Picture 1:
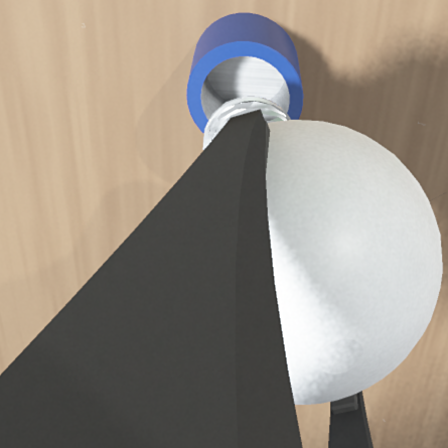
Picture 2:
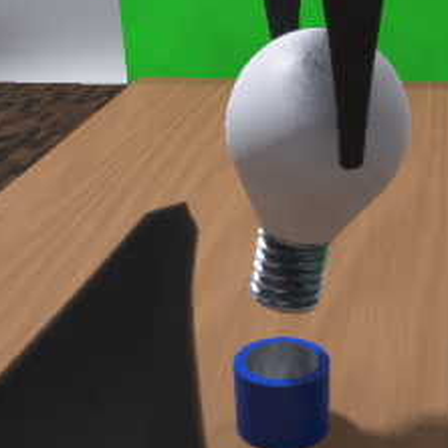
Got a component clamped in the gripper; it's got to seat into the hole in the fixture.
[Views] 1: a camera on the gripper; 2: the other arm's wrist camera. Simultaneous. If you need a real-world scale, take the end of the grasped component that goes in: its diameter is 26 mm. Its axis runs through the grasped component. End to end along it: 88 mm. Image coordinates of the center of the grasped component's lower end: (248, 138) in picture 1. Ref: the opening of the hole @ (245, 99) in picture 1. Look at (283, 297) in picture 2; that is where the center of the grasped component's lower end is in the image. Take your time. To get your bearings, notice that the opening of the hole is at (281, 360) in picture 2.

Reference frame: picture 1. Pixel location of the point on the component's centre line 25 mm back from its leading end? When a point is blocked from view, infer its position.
(266, 181)
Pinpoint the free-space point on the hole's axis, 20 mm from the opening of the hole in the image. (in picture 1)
(244, 128)
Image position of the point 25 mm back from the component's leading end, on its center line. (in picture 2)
(296, 230)
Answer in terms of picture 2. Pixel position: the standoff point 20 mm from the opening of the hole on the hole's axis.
(280, 311)
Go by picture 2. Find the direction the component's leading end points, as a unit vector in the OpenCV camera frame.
[-0.17, 0.82, 0.54]
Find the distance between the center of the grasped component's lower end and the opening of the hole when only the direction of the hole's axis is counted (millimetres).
25.7
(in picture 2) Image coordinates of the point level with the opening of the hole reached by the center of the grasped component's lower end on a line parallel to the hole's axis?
(284, 361)
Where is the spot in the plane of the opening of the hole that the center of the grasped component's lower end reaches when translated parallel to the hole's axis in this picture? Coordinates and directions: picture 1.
(249, 100)
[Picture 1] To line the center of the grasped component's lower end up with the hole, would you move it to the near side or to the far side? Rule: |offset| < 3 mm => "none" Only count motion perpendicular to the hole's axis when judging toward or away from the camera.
none
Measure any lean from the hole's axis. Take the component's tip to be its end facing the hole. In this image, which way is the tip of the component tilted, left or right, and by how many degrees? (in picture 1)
Left, 11 degrees
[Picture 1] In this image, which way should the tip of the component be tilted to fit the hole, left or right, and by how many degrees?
Right, 11 degrees
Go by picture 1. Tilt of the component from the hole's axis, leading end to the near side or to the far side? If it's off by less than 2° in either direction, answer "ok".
ok
